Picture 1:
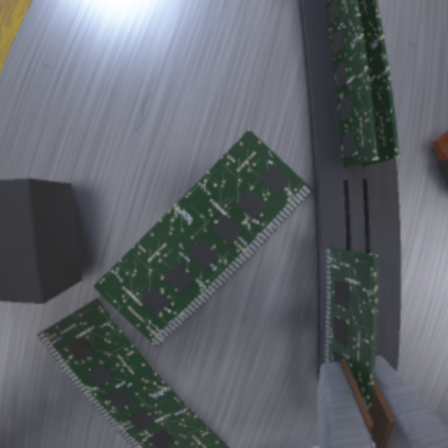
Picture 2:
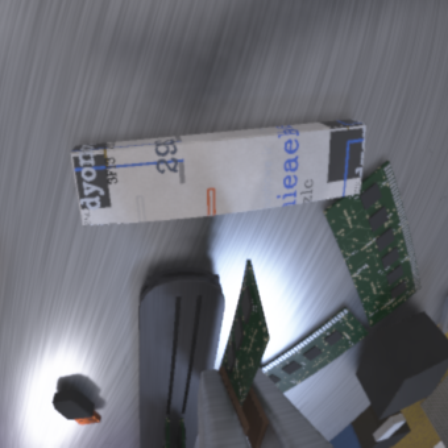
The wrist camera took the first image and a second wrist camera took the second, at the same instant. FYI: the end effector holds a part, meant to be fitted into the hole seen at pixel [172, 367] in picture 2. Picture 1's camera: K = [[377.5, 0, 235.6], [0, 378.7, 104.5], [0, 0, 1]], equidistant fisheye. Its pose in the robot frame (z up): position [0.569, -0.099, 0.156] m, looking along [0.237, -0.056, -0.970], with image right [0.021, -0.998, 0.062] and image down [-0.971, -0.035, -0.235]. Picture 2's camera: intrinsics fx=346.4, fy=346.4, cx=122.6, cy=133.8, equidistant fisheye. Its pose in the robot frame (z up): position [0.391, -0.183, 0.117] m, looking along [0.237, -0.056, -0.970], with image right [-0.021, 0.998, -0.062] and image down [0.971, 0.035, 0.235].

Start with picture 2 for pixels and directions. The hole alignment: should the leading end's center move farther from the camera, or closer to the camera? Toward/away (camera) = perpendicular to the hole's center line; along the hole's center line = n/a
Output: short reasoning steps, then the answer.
Picture 2: leading end at (227, 345), hole at (172, 367)
Picture 1: leading end at (326, 360), hole at (368, 289)
Let g be the gap along the axis, d the offset away from picture 2's camera, and s the offset to the right in picture 2
s ≈ 25.0 mm
In picture 2 it looks -6.8 mm out along the axis: 0.79 g + 0.61 d - 0.05 s = -6.8
In picture 1 it looks 1.8 mm out along the axis: 0.46 g - 0.63 d - 0.63 s = 1.8
Solving: g = 9.3 mm, d = -21.1 mm
Final answer: farther
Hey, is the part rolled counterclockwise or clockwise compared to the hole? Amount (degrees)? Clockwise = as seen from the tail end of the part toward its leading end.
clockwise, 2°
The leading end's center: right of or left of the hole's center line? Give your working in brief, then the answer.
Leading end at (227, 345), hole at (172, 367)
Gap along the axis ≈ 9.3 mm
Pushed straight in, it lands at (223, 330)
Its miss has a component of 55.4 px right
Scale that way ≈ 2.22 px/mm
Offset = 55.4 / 2.22 = 25.0 mm
Final answer: right
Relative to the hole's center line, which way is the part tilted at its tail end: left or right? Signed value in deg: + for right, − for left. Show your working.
Leading end at (227, 345)
10 mm back along its center line: (228, 364)
If it were straight, that would be at (231, 363)
The difference has a component of 2.5 px left
At about 2.54 px/mm, that's 2.5 / 2.54 = 1.0 mm
Its tail end leans asin(1.0 / 10) = 6° that way, so its leading end points right
Final answer: -6
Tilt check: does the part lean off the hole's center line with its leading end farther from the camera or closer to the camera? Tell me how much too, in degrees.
closer, 1°
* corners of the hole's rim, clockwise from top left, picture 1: (362, 183), (367, 182), (367, 382), (363, 383)
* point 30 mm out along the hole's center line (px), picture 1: (401, 307)
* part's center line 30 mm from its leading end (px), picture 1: (360, 389)
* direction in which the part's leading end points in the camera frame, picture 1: [-0.15, 0.27, 0.95]
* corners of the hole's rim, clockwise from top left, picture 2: (175, 299), (180, 299), (170, 412), (166, 412)
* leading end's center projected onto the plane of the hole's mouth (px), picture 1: (320, 351)
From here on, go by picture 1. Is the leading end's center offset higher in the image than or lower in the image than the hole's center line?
lower
